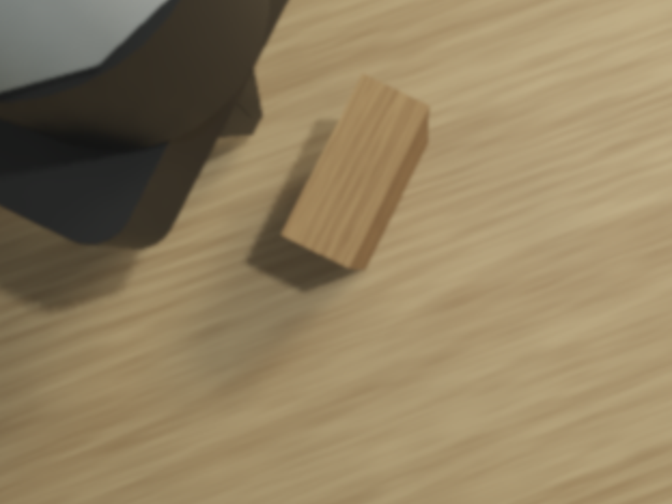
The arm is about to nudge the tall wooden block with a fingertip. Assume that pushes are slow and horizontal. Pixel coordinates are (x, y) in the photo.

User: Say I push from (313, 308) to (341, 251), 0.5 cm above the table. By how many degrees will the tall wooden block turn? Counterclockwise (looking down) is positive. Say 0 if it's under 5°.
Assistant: 0
